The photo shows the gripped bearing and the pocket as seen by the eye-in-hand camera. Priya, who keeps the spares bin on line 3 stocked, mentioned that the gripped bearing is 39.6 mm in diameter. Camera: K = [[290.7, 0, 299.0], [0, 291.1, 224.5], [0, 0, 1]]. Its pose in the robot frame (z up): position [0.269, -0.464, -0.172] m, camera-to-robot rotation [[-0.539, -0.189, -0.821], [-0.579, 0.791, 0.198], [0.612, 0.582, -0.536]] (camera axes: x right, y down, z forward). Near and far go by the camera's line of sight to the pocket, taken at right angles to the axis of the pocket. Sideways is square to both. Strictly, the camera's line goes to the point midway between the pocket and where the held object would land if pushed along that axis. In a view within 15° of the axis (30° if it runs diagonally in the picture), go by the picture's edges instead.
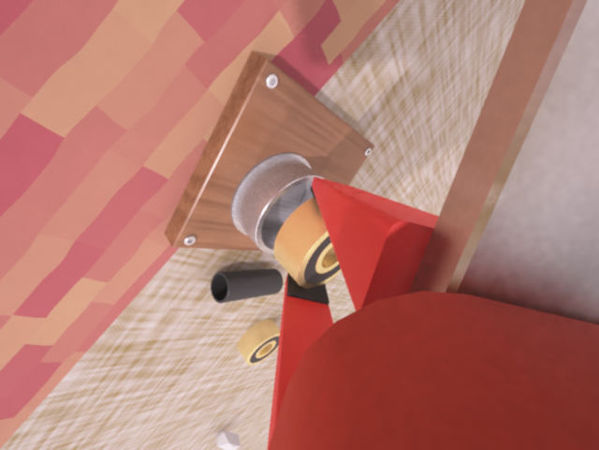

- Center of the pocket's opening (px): [296, 217]
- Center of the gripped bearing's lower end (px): [309, 230]
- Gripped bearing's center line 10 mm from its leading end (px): [324, 244]
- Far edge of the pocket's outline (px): [311, 232]
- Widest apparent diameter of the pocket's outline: 83 px
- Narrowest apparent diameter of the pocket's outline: 46 px
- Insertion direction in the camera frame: [-0.61, -0.58, 0.54]
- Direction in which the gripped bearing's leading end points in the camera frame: [-0.61, -0.58, 0.54]
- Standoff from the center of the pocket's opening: 11.9 mm
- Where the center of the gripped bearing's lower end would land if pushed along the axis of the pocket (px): [294, 216]
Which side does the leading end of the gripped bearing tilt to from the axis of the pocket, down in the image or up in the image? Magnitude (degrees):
0°
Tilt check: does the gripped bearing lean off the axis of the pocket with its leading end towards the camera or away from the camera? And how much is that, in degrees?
0°
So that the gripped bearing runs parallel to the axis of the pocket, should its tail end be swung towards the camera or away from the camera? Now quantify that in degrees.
0°
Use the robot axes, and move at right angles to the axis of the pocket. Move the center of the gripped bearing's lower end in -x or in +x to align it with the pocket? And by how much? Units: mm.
2.4 mm -x
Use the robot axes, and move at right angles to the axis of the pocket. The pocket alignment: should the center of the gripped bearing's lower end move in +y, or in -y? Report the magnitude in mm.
0.5 mm +y
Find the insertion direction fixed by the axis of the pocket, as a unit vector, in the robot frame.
[0.00, 0.00, -1.00]
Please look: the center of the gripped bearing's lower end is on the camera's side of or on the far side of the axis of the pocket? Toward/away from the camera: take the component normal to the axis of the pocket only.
Camera's side
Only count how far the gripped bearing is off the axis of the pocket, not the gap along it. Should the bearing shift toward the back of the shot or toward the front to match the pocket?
Toward the back
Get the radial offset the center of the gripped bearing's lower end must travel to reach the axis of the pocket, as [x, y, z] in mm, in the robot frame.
[-2.4, 0.5, 0.0]
